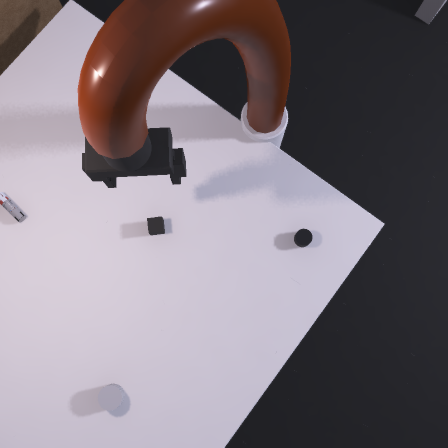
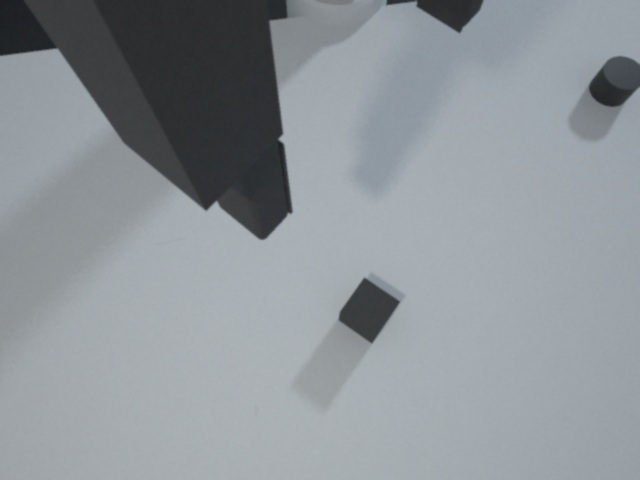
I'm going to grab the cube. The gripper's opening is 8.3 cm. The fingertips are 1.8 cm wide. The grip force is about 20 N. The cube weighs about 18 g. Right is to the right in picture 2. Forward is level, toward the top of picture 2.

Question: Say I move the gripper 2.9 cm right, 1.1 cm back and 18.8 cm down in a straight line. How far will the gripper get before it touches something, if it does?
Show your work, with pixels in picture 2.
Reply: Path of the gripper's tip: (359, 101) to (383, 288)
Height above the table: 20.3 cm to 1.5 cm
Nothing is in the way.
Answer: All the way
